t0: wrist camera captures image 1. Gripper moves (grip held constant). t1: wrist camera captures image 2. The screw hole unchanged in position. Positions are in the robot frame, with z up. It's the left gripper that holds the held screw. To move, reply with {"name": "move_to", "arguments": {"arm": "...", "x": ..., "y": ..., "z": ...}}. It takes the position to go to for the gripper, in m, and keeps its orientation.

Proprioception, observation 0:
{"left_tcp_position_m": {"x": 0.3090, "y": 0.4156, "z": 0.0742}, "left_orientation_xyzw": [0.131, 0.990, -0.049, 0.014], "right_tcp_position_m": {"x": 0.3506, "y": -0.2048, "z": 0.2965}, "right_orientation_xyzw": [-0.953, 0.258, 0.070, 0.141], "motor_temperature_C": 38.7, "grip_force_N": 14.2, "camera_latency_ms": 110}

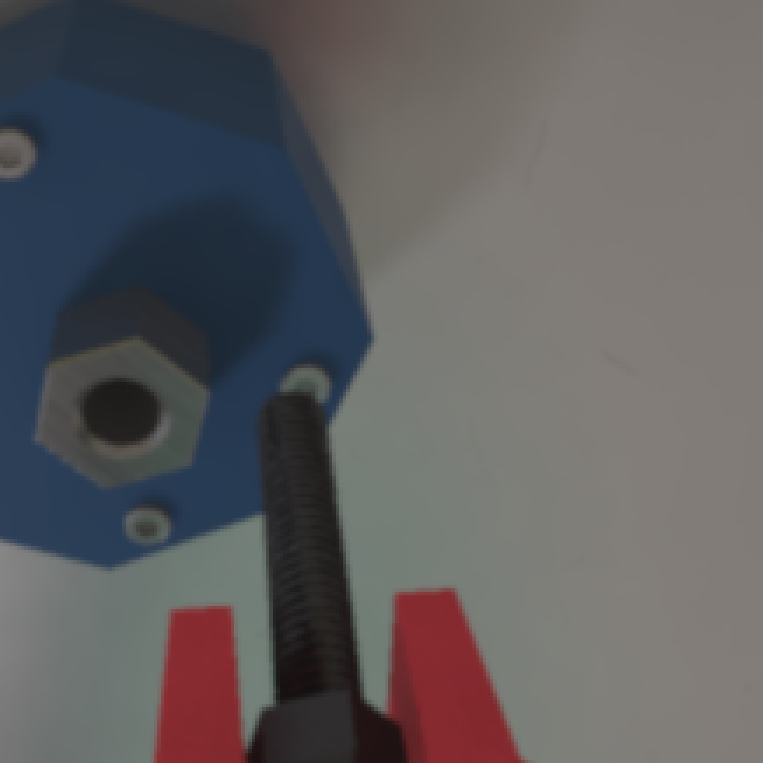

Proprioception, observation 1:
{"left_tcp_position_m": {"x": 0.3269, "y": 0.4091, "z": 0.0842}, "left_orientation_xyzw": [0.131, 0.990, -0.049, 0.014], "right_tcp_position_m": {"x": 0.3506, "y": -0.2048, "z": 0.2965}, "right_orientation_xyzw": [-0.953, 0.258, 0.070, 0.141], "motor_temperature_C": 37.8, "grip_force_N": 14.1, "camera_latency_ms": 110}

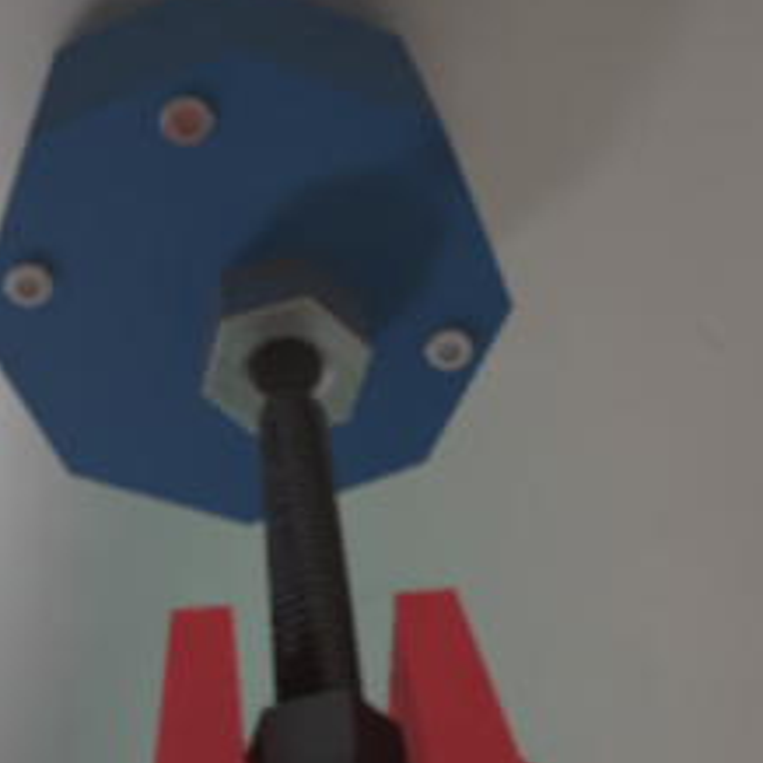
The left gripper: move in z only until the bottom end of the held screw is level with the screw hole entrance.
{"name": "move_to", "arguments": {"arm": "left", "x": 0.3269, "y": 0.4091, "z": 0.0741}}
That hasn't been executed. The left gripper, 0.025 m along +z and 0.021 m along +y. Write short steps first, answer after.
Now at {"x": 0.3269, "y": 0.4091, "z": 0.0842}
Move by {"x": 0.0000, "y": 0.0210, "z": 0.0250}
x: 0.3269 + 0.0000 = 0.3269
y: 0.4091 + 0.0210 = 0.4301
z: 0.0842 + 0.0250 = 0.1092
So: {"name": "move_to", "arguments": {"arm": "left", "x": 0.3269, "y": 0.4301, "z": 0.1092}}
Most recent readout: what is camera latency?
110 ms
